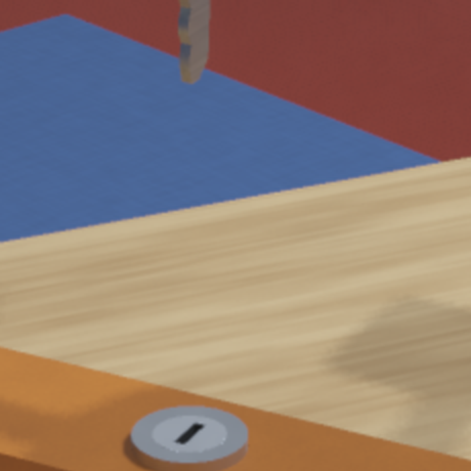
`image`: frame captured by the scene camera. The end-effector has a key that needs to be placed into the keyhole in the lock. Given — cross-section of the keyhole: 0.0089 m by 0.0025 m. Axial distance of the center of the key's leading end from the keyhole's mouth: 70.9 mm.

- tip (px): [190, 80]
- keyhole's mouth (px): [189, 433]
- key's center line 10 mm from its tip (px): [191, 26]
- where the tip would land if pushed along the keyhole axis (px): [194, 433]
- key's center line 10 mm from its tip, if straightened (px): [189, 24]

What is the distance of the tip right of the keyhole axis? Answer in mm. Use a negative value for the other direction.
1.0

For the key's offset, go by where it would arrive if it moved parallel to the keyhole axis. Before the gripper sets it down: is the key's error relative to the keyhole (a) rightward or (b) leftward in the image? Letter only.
a

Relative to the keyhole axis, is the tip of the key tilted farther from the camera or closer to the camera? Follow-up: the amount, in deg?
farther, 3 degrees
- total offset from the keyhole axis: 1.0 mm
